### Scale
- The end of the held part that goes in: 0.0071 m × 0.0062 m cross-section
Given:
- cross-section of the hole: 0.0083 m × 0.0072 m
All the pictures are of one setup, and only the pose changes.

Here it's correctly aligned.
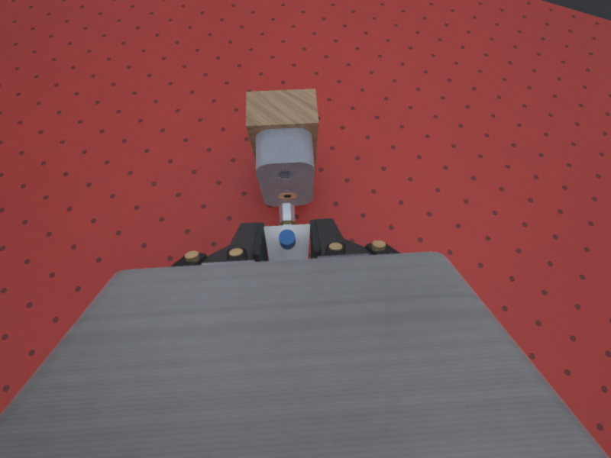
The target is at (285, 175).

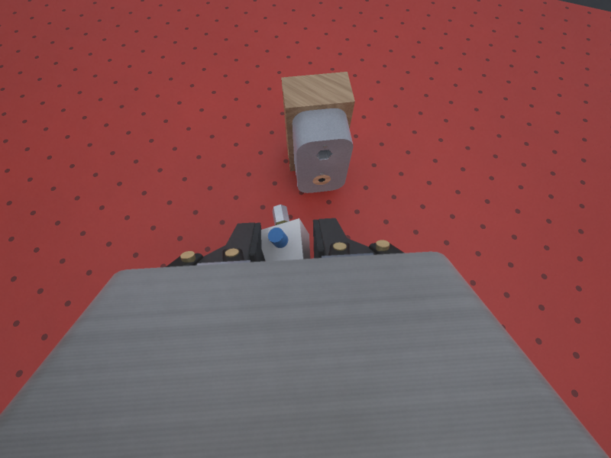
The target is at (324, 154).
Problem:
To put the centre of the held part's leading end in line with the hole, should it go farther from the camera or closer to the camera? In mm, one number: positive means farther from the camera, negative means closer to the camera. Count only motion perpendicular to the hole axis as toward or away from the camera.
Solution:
-2

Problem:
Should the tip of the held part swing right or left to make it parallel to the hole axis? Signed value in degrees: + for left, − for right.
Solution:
-4.1

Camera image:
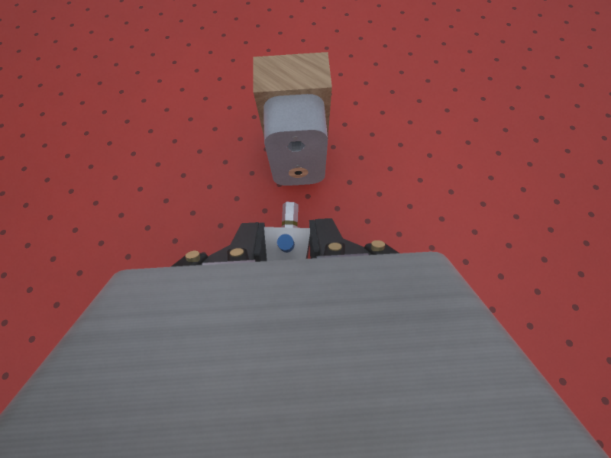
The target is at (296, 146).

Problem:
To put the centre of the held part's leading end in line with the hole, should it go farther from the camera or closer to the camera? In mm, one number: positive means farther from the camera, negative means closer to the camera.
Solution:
-12

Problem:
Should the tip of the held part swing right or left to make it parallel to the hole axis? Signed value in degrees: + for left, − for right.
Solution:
+5.6

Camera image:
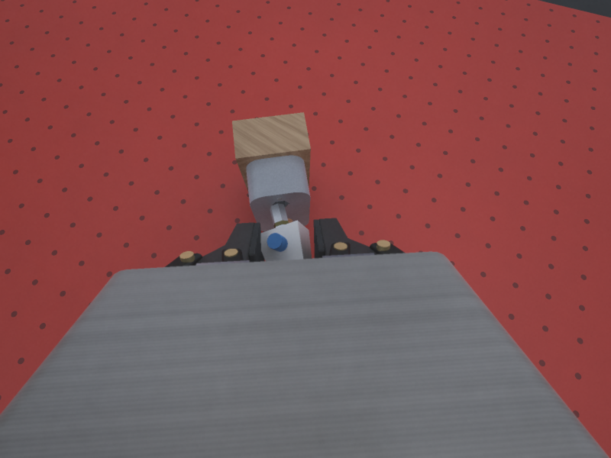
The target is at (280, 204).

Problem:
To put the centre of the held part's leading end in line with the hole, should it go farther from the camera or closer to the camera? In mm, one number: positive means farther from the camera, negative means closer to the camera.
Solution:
0

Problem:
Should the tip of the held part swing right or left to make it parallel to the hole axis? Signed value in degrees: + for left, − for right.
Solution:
-5.7
